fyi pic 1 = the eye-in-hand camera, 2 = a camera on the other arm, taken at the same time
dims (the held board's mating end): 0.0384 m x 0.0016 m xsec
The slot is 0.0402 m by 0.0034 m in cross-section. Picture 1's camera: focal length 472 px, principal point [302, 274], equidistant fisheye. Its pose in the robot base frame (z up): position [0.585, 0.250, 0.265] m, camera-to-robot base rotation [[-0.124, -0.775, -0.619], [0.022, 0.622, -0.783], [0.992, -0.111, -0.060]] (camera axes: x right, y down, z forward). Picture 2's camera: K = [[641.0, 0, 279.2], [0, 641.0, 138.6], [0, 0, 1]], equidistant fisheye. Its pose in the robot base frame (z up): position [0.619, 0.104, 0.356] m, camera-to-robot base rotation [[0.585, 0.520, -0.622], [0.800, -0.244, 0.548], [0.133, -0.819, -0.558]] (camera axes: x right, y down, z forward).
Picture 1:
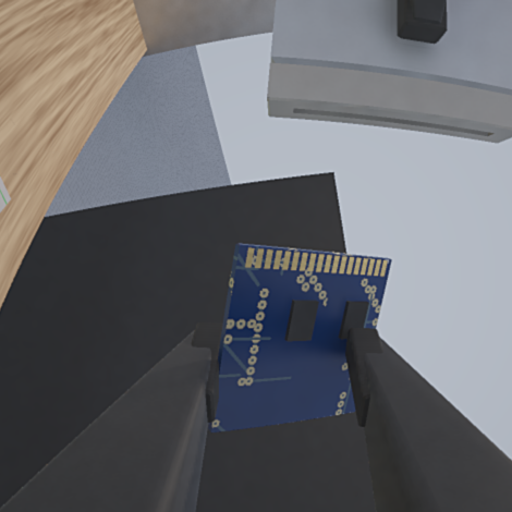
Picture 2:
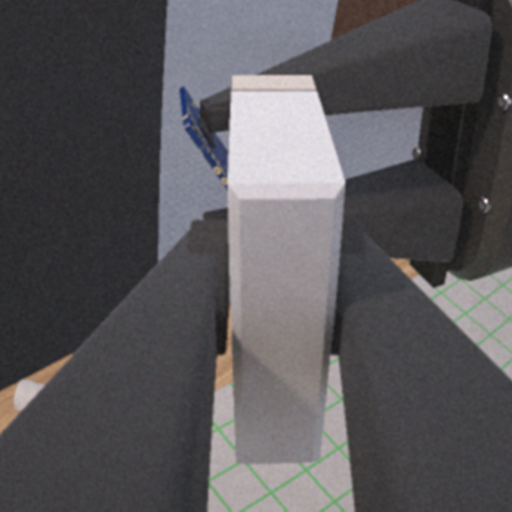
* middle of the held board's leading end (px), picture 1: [322, 251]
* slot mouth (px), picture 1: [397, 121]
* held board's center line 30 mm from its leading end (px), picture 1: [295, 386]
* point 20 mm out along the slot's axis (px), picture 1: [391, 223]
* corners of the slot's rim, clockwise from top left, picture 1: [293, 108], [494, 133], [487, 136], [293, 112]
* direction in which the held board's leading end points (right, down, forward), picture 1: [0.19, -0.96, -0.19]
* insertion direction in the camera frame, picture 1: [0.07, -0.99, -0.08]
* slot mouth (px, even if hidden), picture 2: [269, 205]
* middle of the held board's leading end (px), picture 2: [233, 193]
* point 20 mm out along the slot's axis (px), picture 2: [265, 157]
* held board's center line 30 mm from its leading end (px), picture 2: [221, 151]
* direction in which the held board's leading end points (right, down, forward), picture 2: [0.18, 0.30, -0.94]
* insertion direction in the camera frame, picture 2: [0.05, 0.41, -0.91]
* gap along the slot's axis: 26.6 mm
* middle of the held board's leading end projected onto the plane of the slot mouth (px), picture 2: [231, 259]
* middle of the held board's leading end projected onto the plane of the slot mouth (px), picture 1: [331, 122]

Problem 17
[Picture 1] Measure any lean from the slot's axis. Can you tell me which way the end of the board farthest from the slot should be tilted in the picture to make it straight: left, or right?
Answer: Right

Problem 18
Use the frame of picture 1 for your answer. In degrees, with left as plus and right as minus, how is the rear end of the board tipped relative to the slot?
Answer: +7.7°

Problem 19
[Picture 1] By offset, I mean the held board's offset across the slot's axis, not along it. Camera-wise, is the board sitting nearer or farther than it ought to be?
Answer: farther

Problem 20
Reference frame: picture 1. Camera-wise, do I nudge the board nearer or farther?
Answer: nearer

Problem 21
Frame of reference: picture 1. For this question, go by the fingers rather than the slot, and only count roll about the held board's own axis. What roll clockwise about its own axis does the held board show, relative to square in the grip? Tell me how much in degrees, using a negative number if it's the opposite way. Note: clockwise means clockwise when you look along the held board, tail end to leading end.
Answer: 31.1

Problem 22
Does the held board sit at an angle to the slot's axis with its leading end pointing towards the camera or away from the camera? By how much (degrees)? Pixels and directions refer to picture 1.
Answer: towards, 5.7°

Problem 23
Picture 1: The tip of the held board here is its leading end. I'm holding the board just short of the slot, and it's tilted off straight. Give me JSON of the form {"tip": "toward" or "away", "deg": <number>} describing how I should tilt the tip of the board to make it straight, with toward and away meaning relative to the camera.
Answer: {"tip": "away", "deg": 5.7}

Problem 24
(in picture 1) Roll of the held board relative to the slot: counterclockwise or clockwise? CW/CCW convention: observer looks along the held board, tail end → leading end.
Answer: clockwise

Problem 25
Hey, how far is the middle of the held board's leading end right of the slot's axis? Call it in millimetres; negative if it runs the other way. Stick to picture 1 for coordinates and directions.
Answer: -13.0

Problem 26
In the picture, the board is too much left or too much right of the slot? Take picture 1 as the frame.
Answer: Too much left
